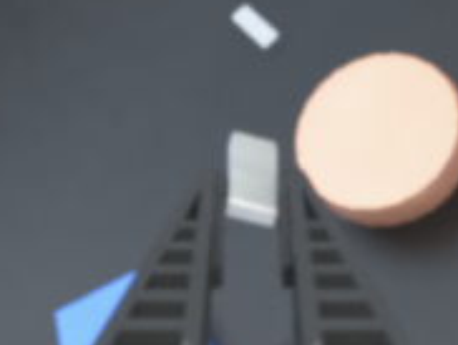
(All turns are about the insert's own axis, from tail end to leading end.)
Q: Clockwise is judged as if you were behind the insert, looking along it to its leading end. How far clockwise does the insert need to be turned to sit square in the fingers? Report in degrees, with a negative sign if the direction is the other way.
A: -15
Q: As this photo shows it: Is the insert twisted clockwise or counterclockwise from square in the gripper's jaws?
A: clockwise
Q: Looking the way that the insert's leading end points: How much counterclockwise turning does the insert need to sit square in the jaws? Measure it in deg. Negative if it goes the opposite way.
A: 15
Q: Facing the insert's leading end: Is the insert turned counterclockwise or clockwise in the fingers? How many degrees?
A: counterclockwise, 15°
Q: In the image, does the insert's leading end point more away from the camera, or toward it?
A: away
